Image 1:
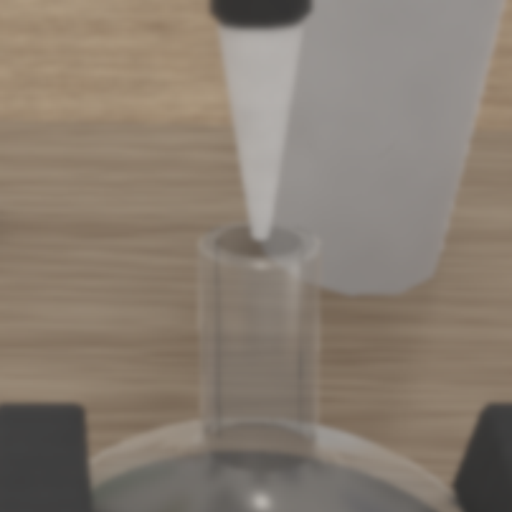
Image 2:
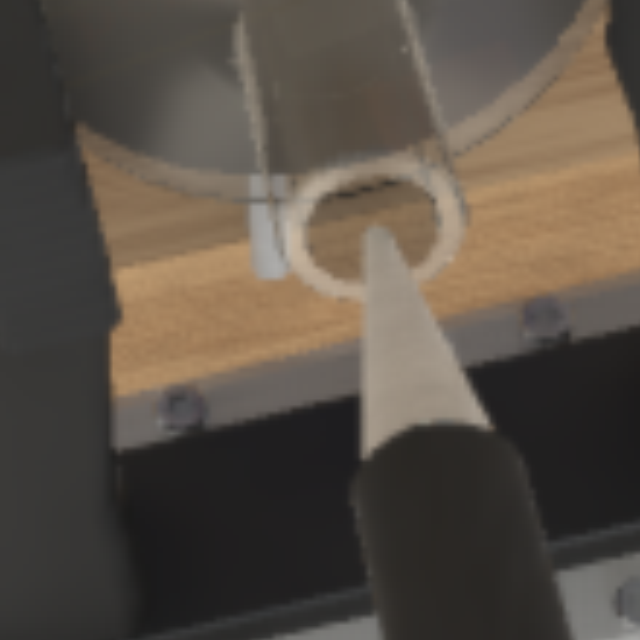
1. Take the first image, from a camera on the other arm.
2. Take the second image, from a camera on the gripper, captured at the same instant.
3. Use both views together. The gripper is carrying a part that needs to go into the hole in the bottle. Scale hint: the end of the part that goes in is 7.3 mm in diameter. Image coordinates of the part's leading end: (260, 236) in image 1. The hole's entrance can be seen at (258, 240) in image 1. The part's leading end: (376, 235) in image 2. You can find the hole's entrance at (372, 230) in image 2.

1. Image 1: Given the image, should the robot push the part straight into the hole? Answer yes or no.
Yes. It's lined up and straight, so slide it straight in.

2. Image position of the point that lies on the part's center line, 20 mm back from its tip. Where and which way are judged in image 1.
(260, 22)

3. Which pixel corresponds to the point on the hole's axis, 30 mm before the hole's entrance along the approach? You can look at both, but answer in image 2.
(466, 604)

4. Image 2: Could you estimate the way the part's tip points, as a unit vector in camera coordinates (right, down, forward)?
[0.00, -0.60, 0.80]

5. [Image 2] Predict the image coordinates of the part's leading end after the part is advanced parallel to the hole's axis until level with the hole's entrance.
(375, 230)

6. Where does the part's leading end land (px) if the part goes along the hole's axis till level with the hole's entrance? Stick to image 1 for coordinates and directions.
(260, 241)
